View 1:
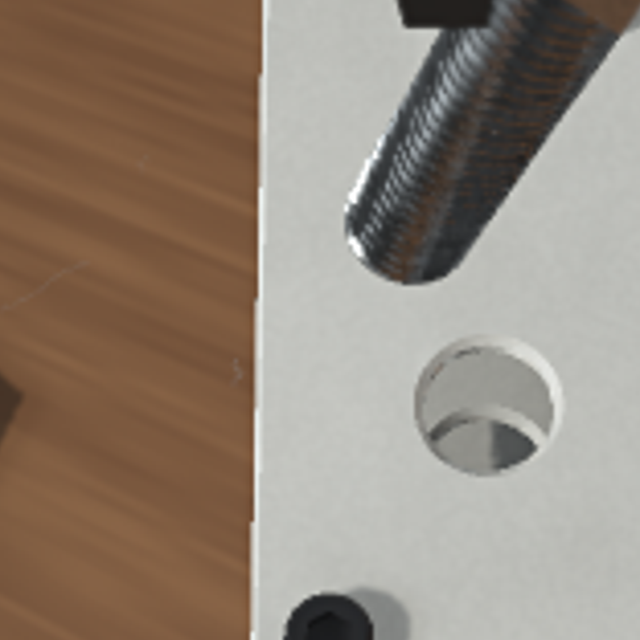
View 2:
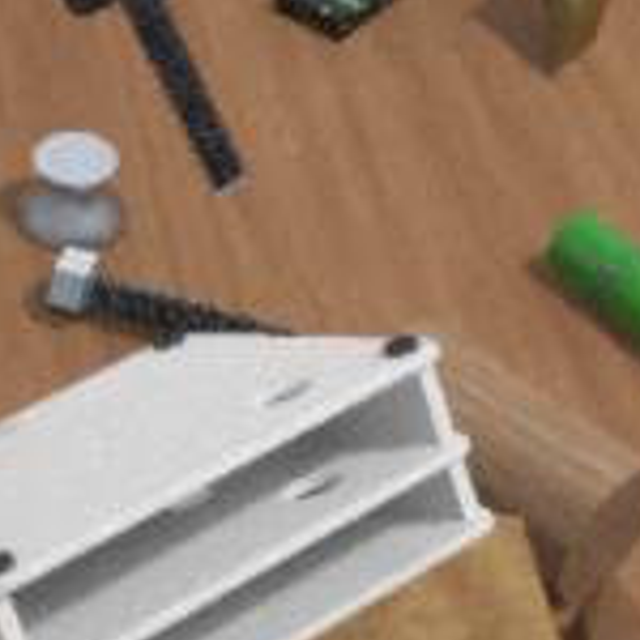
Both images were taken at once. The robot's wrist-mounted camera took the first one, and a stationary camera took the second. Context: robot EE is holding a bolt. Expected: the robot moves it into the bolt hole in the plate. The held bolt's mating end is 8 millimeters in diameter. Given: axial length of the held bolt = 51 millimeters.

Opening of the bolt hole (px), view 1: (488, 405)
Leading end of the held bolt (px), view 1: (406, 225)
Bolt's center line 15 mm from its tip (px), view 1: (468, 128)
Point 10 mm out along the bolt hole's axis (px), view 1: (490, 360)
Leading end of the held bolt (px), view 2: (233, 187)
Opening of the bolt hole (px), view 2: (281, 392)
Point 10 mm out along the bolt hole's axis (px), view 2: (262, 335)
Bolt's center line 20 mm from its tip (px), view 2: (177, 73)
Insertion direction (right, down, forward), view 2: [0.32, 0.92, 0.21]
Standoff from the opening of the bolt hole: 35.3 mm
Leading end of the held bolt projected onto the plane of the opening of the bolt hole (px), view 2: (301, 393)
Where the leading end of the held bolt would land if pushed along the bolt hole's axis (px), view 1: (414, 405)

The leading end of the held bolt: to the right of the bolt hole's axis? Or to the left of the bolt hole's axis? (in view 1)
Left

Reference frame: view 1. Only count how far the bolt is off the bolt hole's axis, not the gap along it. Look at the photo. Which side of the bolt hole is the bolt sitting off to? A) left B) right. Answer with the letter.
A

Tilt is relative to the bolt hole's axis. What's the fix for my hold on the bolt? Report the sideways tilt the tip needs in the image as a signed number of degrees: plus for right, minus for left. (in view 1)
14°

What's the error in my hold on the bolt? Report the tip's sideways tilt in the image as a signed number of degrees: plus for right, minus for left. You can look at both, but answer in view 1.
-14°
